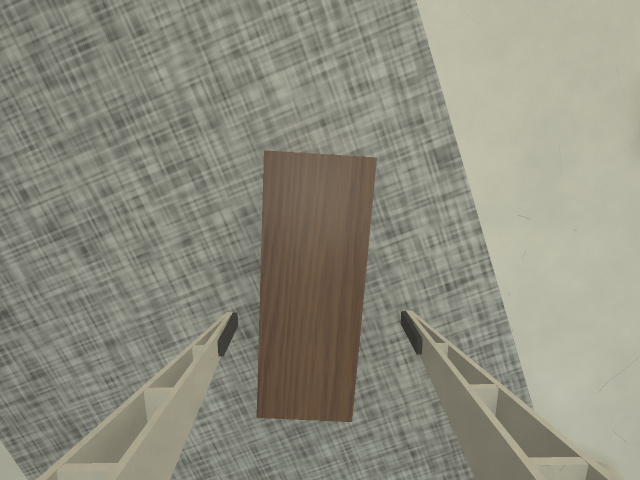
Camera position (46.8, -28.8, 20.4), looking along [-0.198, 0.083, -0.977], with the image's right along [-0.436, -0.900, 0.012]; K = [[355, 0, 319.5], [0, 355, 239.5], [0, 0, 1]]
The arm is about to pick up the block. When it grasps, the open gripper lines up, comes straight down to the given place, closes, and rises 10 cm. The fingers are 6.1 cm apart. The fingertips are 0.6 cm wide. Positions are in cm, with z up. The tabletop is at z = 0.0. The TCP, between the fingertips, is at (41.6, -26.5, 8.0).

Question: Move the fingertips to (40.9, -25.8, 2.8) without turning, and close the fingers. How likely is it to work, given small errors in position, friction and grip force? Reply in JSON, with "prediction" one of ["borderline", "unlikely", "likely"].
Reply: {"prediction": "likely"}
